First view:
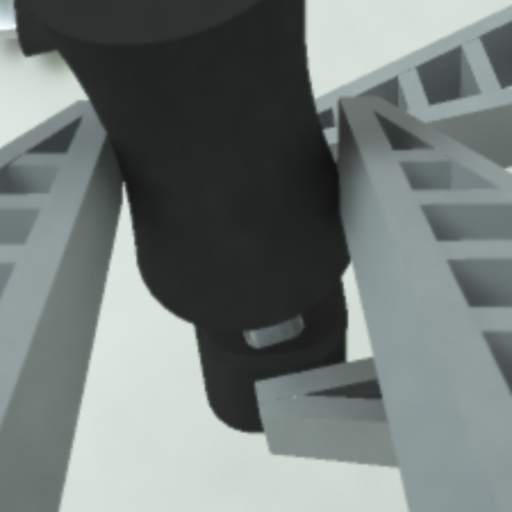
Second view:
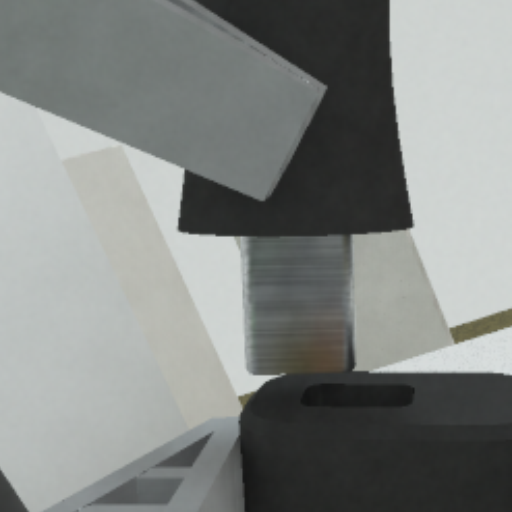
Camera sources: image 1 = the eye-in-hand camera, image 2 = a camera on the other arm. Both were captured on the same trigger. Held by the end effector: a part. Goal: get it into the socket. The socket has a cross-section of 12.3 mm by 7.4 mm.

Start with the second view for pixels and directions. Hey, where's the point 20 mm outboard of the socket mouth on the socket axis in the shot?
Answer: (352, 214)
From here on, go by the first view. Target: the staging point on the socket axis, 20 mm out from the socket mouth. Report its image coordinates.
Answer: (256, 176)
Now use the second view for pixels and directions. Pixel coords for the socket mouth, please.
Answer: (358, 395)
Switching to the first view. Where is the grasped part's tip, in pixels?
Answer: (265, 303)
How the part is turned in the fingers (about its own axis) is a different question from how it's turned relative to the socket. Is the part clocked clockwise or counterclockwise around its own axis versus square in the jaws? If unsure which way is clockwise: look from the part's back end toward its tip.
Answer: counterclockwise
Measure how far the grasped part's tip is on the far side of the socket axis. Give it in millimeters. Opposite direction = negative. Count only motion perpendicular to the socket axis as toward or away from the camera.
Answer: -6.3
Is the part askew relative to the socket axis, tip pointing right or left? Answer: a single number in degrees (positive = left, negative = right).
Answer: -6
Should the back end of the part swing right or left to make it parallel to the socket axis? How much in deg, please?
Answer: 6 deg right
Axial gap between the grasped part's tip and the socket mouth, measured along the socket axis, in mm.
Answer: 3.1 mm
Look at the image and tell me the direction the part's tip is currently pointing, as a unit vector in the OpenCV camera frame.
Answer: [0.18, 0.66, 0.73]
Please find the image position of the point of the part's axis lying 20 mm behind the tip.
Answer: (237, 206)
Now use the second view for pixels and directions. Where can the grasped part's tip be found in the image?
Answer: (301, 367)
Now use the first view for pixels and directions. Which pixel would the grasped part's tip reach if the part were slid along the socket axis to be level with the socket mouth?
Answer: (266, 316)
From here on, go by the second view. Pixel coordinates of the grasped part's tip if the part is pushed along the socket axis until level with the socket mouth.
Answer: (302, 394)
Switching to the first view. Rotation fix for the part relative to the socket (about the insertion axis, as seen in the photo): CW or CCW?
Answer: CW
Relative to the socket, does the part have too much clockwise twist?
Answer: No.
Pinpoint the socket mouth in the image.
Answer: (264, 273)
